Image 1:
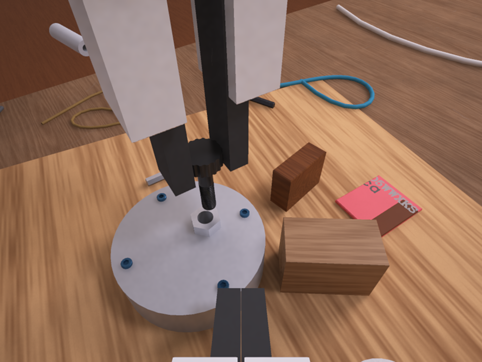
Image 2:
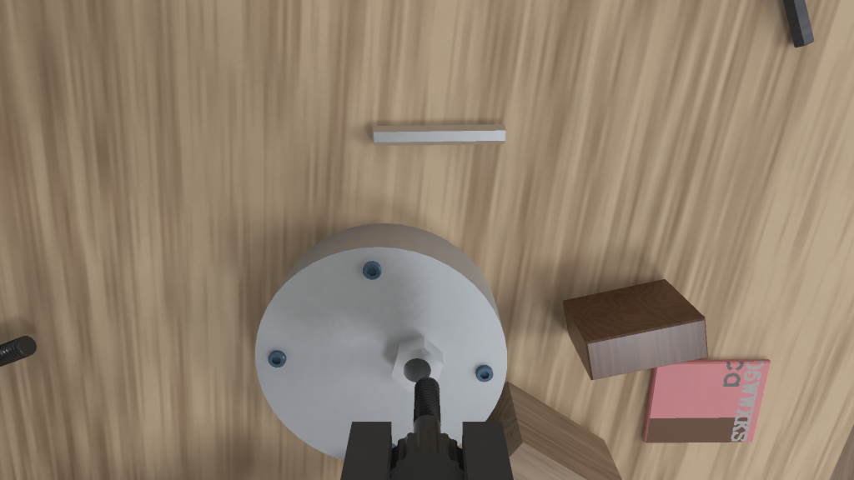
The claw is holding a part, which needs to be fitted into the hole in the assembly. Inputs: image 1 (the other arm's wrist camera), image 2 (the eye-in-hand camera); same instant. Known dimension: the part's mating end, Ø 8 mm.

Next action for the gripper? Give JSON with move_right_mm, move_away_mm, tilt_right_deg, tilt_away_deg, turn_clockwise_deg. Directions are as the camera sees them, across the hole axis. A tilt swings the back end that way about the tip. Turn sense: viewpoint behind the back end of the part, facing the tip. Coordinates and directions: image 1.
{"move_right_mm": -3.1, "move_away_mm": -1.1, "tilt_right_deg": 0, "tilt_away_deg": 0, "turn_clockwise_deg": 0}
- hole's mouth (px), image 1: (205, 217)
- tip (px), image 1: (209, 205)
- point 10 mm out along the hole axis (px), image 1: (203, 206)
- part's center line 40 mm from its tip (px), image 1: (201, 151)
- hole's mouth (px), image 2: (417, 370)
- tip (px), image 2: (427, 387)
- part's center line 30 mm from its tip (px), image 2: (427, 453)
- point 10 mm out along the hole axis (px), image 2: (416, 388)
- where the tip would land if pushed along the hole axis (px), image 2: (427, 370)
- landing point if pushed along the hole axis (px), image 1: (210, 214)

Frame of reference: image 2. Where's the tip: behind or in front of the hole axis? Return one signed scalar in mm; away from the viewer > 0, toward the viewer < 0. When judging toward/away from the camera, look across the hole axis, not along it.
0.1
